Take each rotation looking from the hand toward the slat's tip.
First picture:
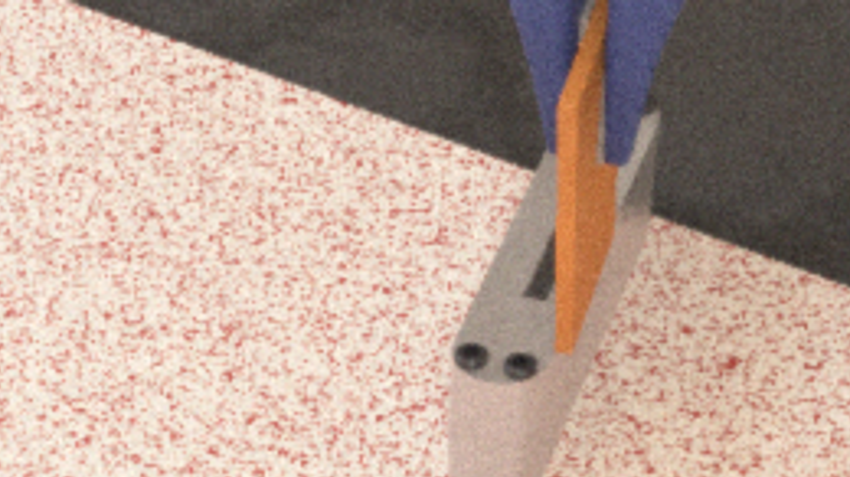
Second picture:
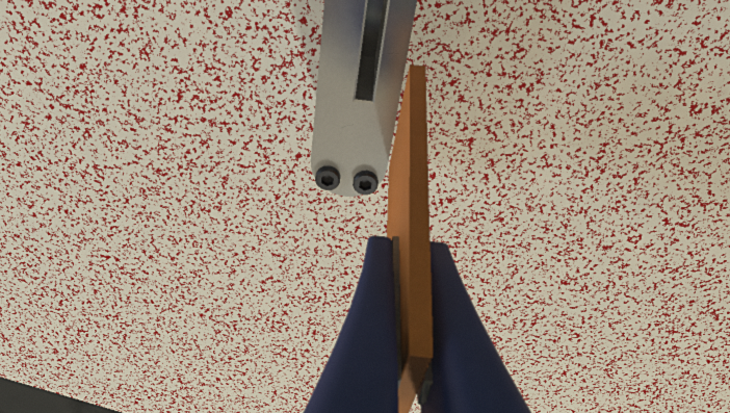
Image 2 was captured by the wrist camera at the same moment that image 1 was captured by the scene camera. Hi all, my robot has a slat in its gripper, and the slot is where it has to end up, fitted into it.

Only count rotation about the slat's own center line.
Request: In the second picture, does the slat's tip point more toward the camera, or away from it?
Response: away
